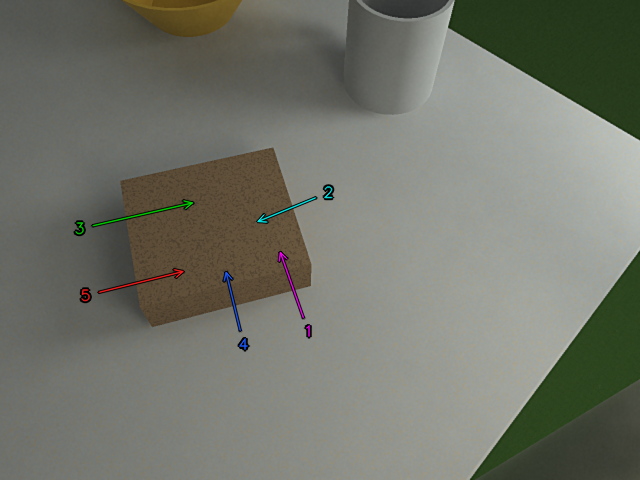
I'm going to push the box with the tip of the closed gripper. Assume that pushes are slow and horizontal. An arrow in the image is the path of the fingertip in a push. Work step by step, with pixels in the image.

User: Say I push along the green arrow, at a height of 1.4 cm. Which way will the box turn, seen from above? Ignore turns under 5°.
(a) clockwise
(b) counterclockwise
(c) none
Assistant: Center of mass: [215, 233]
Path: [92, 225] to [192, 202]
Looking along the push, its line passes 3.5 cm left of the center of mass.
Pushing on the left turns it clockwise.
Answer: a
